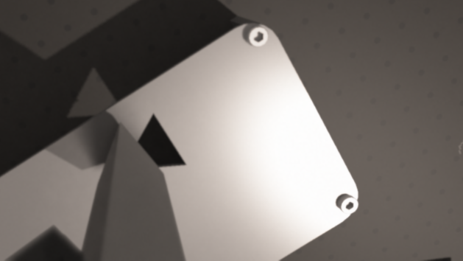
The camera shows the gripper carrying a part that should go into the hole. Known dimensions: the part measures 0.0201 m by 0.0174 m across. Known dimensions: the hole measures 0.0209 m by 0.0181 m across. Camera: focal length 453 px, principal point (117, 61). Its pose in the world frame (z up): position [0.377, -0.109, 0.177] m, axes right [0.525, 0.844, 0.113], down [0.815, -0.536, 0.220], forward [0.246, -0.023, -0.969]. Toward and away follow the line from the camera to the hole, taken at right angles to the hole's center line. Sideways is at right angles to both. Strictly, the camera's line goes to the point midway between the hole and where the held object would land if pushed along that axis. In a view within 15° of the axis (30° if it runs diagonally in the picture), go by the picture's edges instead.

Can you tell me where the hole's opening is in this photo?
(153, 149)
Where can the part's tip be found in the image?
(127, 159)
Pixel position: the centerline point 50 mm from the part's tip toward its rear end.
(124, 227)
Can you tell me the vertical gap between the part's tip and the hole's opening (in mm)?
5 mm
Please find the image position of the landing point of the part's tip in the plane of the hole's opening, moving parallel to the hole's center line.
(125, 153)
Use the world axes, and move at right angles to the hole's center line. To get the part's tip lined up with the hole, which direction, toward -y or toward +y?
+y
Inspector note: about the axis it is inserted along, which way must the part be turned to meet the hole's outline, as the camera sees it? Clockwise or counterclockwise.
clockwise
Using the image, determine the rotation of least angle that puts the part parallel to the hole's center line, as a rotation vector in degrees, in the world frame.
[-1, 13, 0]
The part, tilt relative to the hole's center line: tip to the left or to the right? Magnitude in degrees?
right, 3.9°
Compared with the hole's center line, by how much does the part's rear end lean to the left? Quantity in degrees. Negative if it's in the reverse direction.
3.9
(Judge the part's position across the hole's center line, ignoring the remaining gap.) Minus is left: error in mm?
-9 mm
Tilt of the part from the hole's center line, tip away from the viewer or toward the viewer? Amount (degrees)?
away, 12.8°
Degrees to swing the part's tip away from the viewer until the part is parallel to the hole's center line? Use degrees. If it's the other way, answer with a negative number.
-12.8
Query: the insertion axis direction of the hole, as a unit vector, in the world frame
[0.00, 0.00, -1.00]
